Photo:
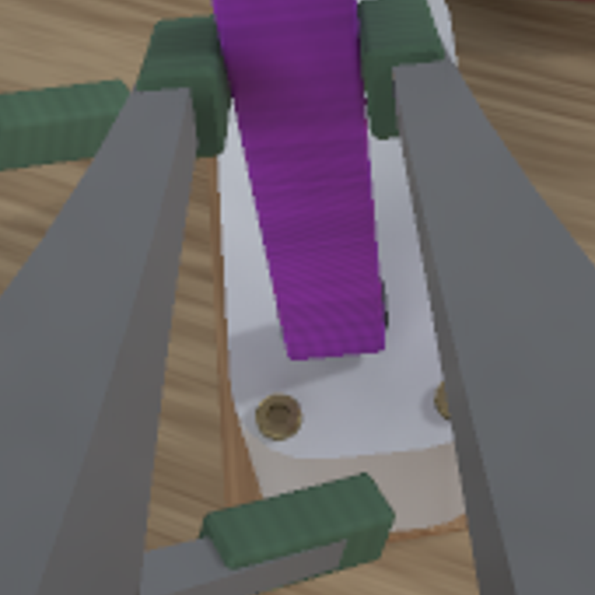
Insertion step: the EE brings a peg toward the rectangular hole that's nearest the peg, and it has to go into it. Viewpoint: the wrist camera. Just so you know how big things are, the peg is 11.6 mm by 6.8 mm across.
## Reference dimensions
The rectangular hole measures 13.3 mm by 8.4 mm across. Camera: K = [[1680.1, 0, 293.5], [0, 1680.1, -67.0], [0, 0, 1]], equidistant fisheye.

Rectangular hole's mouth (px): (331, 308)
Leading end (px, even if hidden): (335, 332)
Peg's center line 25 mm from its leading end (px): (320, 237)
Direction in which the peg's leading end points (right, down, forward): [0.08, 0.61, 0.79]
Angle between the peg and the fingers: 49 degrees
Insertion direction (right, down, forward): [0.08, 0.61, 0.79]
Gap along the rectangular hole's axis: 1.8 mm
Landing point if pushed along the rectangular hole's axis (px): (335, 338)
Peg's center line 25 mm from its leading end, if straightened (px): (320, 237)
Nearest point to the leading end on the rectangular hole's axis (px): (330, 302)

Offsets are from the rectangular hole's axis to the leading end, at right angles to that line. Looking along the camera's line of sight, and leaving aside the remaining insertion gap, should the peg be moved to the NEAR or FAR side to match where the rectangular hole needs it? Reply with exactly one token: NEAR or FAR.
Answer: FAR
